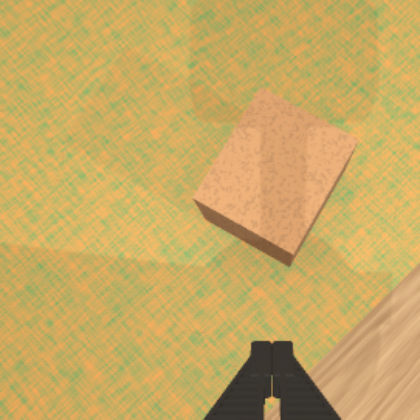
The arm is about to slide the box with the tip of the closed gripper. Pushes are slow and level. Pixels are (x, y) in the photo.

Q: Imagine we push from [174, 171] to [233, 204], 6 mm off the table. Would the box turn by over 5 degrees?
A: Yes
